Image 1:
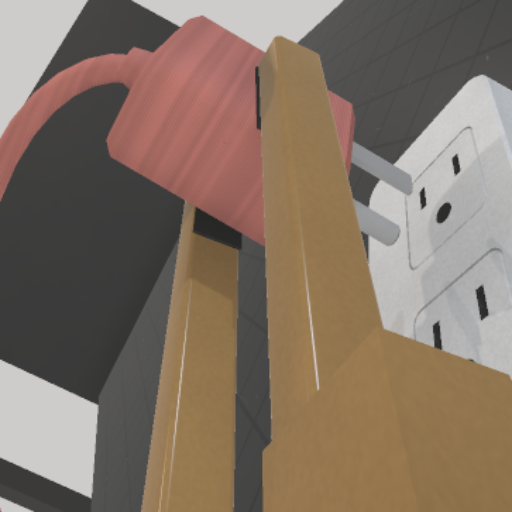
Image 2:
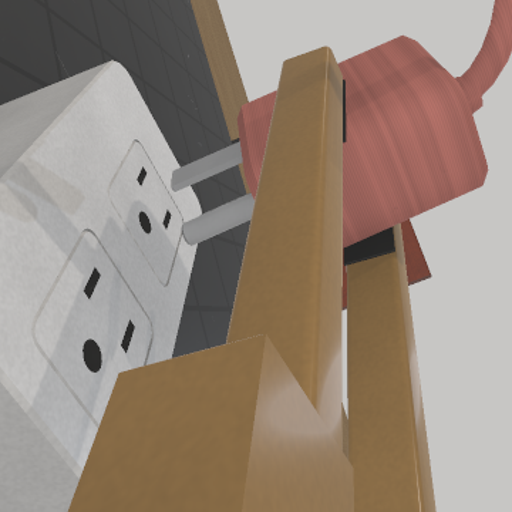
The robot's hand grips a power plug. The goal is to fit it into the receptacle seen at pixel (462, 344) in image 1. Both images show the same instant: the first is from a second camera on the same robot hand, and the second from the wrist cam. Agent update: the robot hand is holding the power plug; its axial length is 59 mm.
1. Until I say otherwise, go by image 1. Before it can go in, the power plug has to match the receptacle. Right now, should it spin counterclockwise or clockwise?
clockwise
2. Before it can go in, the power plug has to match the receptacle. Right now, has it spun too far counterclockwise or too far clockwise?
counterclockwise
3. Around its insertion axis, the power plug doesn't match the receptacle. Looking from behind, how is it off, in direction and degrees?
Counter-clockwise by 6°
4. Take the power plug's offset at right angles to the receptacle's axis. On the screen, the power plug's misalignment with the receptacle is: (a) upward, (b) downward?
(a) upward
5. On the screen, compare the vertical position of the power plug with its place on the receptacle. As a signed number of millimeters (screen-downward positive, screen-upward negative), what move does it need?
+14.9 mm
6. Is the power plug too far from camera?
Yes
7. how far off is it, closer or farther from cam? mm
farther, 20.5 mm
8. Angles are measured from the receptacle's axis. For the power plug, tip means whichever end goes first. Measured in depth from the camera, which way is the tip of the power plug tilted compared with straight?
Toward the camera
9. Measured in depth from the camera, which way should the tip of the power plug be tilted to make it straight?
Away from the camera
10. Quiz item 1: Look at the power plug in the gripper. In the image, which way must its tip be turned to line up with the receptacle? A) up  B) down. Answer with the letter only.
A
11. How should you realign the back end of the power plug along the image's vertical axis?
Tilt it down
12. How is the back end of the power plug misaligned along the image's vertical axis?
Tilted up
